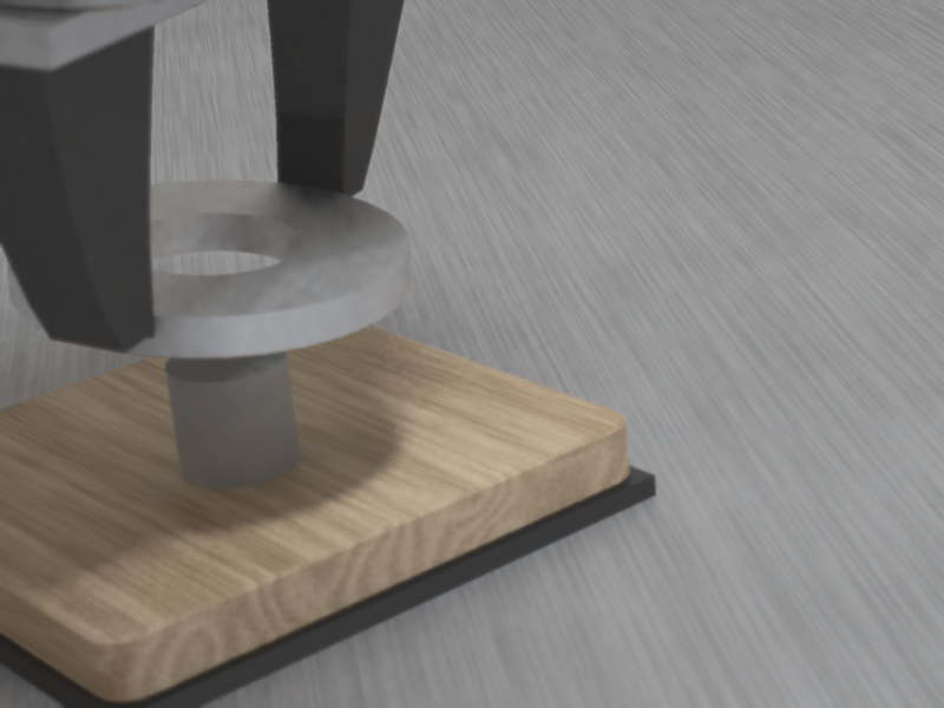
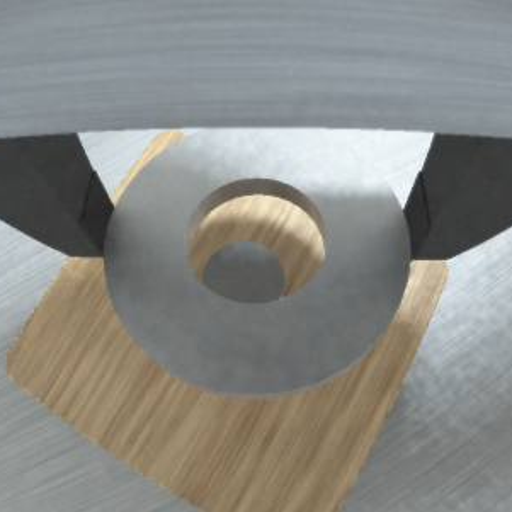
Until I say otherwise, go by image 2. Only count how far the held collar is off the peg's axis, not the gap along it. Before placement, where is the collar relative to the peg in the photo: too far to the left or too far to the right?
It's too far to the right.

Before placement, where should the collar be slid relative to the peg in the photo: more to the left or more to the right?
It should be slid more to the left.

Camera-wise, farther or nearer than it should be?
Farther

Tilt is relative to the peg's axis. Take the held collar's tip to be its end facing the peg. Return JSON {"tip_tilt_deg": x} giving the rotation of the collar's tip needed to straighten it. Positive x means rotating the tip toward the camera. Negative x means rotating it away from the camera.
{"tip_tilt_deg": -6}

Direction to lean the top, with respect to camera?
Toward the camera.

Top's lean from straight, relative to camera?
6° away from the camera.
